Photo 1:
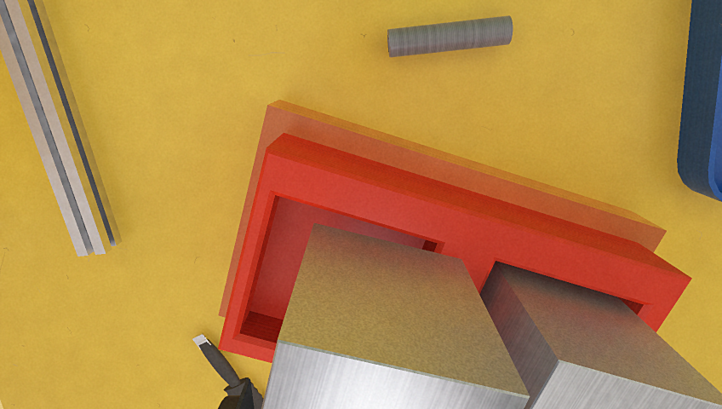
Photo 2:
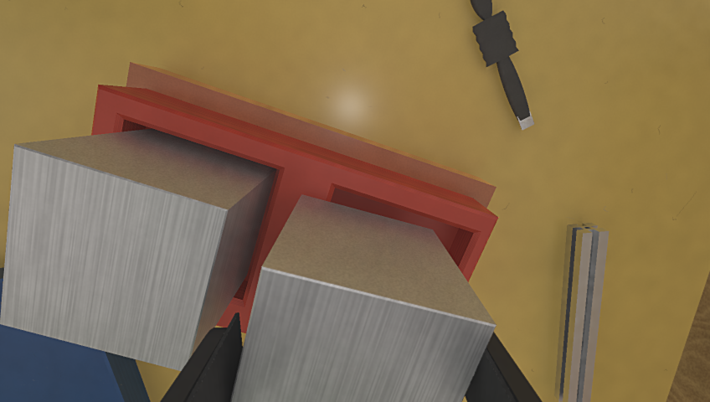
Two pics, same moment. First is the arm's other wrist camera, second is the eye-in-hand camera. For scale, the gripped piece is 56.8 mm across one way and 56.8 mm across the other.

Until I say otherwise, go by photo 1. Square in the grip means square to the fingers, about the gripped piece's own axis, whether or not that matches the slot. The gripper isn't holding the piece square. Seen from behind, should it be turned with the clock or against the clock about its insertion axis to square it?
It should be turned against the clock.

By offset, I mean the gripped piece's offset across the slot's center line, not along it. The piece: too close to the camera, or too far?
Too far

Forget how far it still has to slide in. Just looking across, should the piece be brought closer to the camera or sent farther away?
closer

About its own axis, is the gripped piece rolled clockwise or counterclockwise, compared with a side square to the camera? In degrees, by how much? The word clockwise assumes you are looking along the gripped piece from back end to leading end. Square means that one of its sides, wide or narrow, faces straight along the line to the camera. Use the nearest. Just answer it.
Clockwise, 16 degrees

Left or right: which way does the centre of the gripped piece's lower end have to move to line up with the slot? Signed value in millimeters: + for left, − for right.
14

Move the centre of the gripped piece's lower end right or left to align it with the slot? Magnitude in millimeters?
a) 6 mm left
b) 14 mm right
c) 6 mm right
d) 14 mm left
d

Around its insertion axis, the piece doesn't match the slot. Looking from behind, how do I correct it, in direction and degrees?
Clockwise by 3°

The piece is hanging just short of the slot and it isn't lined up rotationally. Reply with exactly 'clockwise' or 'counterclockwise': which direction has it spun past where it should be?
counterclockwise

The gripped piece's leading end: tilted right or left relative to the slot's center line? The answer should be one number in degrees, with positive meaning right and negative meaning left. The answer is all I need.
0
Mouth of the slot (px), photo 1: [333, 293]
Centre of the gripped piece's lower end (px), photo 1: [368, 304]
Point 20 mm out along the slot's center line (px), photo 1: [329, 323]
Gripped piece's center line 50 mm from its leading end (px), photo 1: [370, 406]
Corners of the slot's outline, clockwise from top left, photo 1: [273, 196], [438, 245], [384, 375], [237, 336]
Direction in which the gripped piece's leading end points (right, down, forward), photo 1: [0.02, -0.32, 0.95]
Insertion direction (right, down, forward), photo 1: [0.02, -0.32, 0.95]
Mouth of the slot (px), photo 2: [381, 277]
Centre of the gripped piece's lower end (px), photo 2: [349, 271]
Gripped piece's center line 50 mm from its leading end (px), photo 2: [349, 349]
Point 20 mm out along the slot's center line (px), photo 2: [385, 301]
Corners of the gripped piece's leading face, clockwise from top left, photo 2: [301, 194], [432, 229], [392, 340], [272, 311]
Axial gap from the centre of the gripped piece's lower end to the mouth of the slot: 2 mm
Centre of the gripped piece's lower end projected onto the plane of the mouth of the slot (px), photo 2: [349, 269]
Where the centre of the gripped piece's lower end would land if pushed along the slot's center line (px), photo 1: [368, 301]
